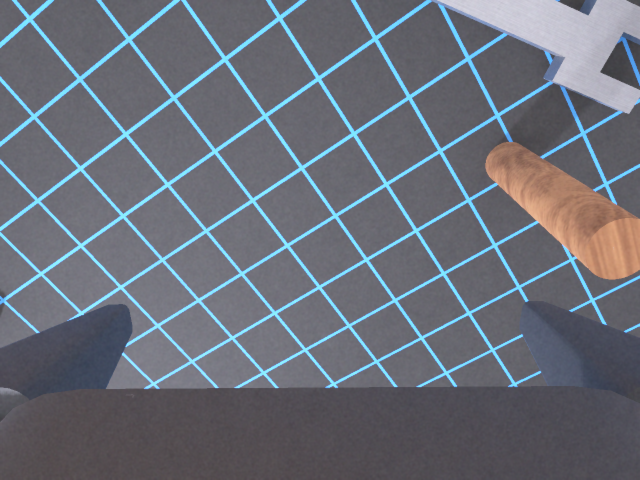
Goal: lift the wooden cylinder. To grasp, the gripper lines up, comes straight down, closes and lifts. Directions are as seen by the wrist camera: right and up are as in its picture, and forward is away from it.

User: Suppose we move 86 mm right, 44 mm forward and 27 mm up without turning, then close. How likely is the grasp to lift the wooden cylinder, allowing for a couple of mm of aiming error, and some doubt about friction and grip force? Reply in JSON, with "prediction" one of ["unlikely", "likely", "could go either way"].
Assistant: {"prediction": "likely"}

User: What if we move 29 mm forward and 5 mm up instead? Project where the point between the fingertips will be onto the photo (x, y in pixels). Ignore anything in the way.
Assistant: (324, 289)

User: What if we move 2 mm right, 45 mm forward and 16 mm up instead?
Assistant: (330, 252)
